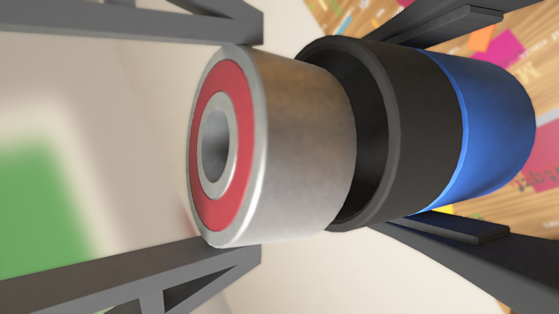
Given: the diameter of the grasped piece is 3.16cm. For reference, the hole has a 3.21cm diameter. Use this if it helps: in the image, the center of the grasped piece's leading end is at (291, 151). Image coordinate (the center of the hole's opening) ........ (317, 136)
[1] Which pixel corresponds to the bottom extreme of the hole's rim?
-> (321, 219)
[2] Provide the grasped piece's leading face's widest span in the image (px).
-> 174 px
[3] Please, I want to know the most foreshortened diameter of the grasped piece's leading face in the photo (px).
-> 104 px
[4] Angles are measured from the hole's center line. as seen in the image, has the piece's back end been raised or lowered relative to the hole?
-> it's been raised.
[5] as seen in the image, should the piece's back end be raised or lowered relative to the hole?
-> it should be lowered.
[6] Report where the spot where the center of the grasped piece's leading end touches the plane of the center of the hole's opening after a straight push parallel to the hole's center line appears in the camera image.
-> (314, 149)
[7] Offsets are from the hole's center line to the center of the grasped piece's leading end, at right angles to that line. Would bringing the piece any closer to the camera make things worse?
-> No
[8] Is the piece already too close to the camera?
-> No
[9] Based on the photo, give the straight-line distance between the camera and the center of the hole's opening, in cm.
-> 5.8 cm
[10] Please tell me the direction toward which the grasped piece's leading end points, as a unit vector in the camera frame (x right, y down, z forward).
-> [0.84, 0.05, 0.55]
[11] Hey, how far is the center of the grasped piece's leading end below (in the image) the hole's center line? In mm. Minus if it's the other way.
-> 2.5
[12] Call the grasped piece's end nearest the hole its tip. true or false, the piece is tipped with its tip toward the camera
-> false
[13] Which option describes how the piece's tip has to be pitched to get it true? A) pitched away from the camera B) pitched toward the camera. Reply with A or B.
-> B
